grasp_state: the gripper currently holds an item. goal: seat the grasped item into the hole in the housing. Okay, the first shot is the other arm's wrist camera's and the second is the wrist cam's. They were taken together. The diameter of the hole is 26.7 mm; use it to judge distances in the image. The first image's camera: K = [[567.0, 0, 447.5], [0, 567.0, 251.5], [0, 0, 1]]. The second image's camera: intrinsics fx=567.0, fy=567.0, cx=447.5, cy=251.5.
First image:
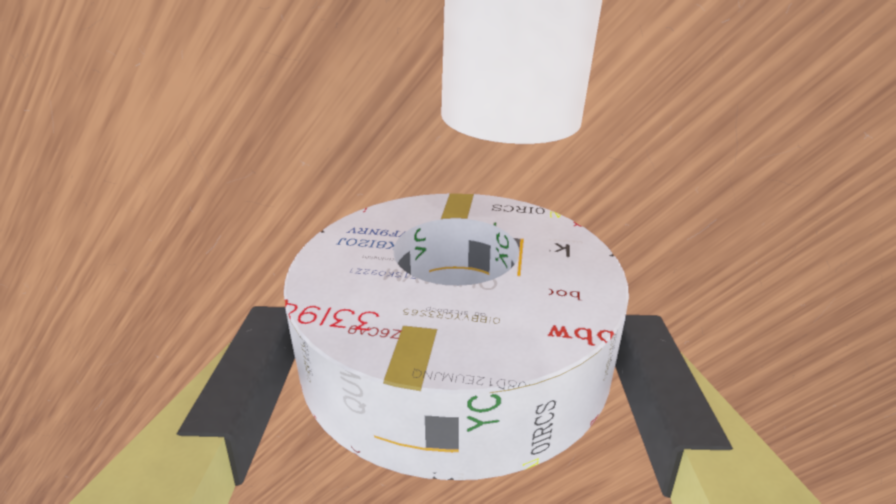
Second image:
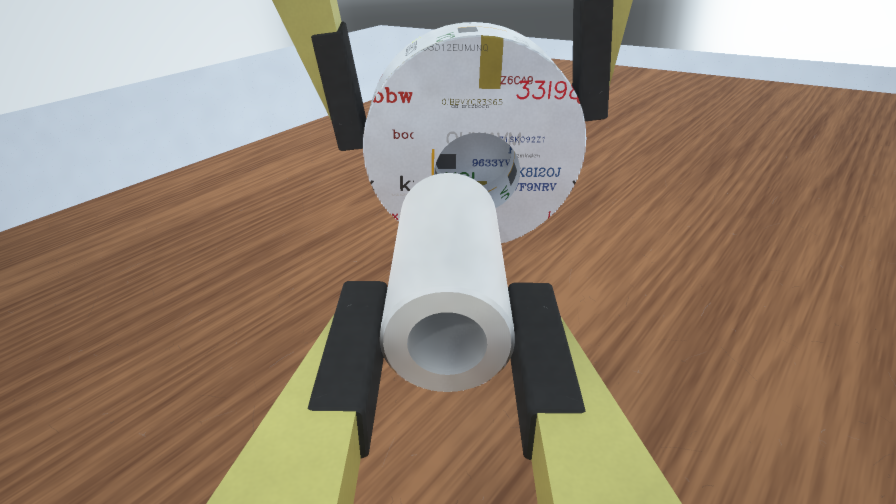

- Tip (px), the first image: [510, 116]
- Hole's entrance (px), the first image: [456, 249]
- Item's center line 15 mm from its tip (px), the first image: [519, 29]
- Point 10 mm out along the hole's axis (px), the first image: [456, 207]
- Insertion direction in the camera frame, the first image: [0.00, 0.84, 0.54]
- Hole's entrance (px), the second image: [477, 174]
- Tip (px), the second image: [448, 217]
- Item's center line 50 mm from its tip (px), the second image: [447, 338]
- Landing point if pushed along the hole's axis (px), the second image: [445, 172]
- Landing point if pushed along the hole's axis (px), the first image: [502, 254]

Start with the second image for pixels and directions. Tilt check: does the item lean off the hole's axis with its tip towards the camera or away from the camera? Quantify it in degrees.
Away, 1 degree

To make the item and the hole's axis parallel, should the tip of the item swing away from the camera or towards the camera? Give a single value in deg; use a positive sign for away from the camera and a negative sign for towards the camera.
-1

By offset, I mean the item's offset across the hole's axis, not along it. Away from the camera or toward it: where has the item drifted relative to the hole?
Toward it

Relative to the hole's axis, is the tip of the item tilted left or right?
Right

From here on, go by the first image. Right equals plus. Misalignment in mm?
9.8 mm
